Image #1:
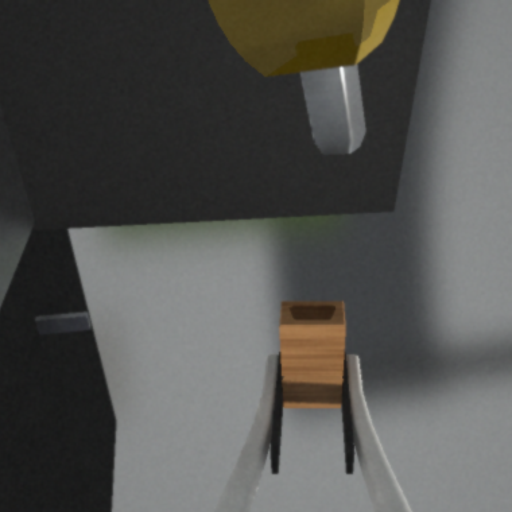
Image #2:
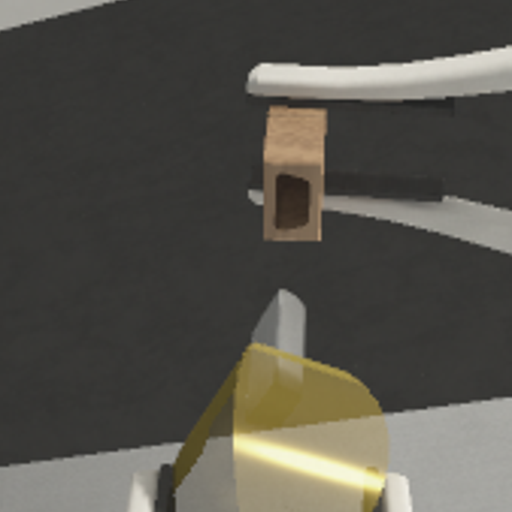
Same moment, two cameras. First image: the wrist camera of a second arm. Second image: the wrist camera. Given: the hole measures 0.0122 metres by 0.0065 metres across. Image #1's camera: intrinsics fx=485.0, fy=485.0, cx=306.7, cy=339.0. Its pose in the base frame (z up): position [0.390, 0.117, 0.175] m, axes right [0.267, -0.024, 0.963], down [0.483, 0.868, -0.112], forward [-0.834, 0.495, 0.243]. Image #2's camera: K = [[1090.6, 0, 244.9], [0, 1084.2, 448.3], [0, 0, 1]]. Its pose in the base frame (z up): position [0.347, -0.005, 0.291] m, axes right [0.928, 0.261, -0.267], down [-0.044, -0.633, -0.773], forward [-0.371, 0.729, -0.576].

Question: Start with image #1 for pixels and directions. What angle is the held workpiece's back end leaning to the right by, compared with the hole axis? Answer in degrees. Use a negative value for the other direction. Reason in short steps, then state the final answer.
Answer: Leading end at (339, 150)
20 mm back along its center line: (320, 38)
If it were straight, that would be at (343, 35)
The difference has a component of 22.9 px to the left
At about 5.66 px/mm, that's 22.9 / 5.66 = 4.0 mm
Its back end leans asin(4.0 / 20) = 12° that way, so its leading end points to the right
=> -12
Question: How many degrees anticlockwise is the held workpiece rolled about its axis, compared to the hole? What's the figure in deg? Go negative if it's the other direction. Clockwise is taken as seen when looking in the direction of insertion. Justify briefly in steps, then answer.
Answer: Across its leading end, its midline runs from (322, 151) to (357, 149)
Matched to the hole, that would run from (320, 154) to (358, 146)
So it's rolled about 24° clockwise
=> -24
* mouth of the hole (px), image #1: (312, 312)
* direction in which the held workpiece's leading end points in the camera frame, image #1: [0.21, 0.74, 0.64]
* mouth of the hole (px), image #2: (292, 203)
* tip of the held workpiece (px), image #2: (281, 307)
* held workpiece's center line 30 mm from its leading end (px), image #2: (271, 466)
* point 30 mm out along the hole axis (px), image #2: (285, 295)
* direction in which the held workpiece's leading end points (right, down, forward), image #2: [0.06, -0.81, 0.58]
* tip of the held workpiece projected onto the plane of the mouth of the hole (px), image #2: (291, 176)
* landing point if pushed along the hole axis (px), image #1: (333, 311)
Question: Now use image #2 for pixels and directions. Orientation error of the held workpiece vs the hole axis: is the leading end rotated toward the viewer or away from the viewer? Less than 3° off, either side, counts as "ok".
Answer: toward
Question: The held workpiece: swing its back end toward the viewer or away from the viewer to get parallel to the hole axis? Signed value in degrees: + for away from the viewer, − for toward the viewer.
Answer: -12
